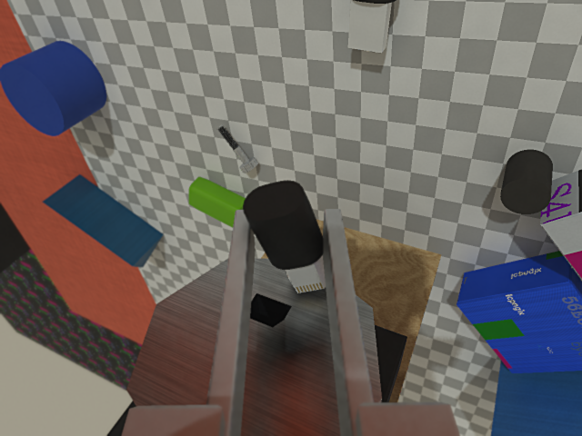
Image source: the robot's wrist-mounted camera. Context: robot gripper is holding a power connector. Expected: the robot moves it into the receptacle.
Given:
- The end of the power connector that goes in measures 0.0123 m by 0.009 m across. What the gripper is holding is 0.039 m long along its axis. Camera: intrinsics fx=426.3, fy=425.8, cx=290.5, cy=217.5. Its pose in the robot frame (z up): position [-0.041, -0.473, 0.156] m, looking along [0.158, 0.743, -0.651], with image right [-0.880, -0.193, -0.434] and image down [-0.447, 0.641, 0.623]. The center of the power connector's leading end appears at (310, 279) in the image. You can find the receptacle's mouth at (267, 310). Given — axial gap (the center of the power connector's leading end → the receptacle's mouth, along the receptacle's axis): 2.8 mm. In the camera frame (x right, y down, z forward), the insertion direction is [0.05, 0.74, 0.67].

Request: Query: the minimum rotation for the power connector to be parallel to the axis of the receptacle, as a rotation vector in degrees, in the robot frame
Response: [12, 3, -9]
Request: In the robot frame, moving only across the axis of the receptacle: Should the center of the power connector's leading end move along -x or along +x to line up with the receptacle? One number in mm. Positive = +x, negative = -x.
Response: 7.9
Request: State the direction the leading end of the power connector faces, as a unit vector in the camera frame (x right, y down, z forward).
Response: [0.28, 0.62, 0.73]
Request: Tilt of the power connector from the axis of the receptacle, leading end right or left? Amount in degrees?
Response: Right, 14°
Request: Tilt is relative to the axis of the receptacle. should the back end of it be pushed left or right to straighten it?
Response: right
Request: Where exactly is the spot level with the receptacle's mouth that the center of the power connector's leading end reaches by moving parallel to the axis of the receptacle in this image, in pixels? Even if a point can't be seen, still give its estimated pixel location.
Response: (310, 284)
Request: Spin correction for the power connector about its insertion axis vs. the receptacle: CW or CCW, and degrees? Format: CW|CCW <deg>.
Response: CW 26
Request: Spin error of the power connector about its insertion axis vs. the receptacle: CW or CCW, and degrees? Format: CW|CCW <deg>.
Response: CCW 26
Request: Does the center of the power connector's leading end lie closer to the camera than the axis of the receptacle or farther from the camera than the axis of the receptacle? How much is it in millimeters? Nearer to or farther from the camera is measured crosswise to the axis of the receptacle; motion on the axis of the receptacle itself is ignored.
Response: Farther, 8.7 mm
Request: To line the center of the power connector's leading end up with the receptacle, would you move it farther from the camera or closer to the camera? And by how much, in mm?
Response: Closer, 8.7 mm
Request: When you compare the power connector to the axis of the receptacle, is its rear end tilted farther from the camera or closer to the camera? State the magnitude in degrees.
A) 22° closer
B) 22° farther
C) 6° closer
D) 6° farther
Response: C
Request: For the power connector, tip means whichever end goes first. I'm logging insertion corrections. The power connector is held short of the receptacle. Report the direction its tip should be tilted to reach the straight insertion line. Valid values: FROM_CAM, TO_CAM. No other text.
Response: TO_CAM
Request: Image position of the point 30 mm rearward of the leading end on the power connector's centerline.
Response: (283, 222)
